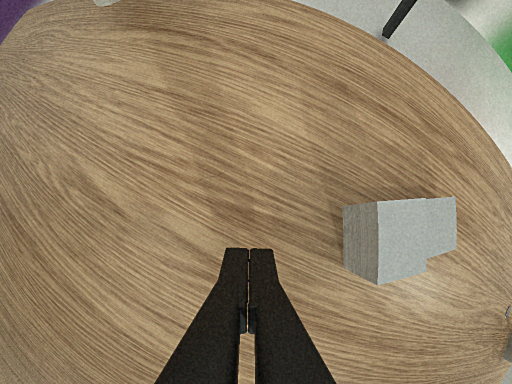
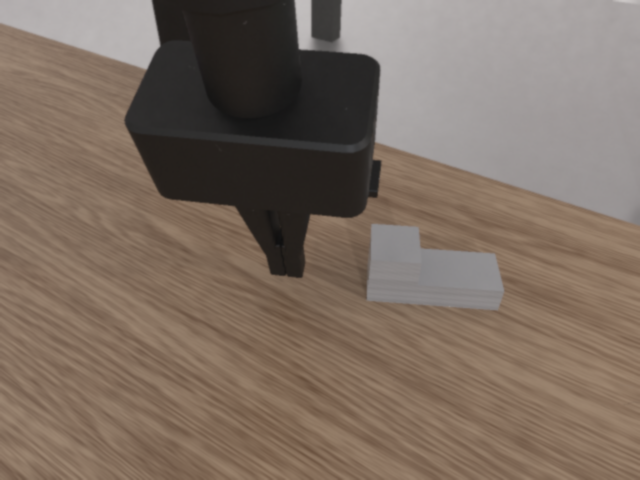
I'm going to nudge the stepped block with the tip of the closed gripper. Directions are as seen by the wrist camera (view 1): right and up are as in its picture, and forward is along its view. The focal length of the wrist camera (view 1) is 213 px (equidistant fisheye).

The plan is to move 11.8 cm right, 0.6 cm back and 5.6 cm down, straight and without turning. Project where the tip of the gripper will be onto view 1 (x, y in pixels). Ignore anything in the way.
(424, 323)

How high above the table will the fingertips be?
1.7 cm

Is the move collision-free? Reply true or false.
true
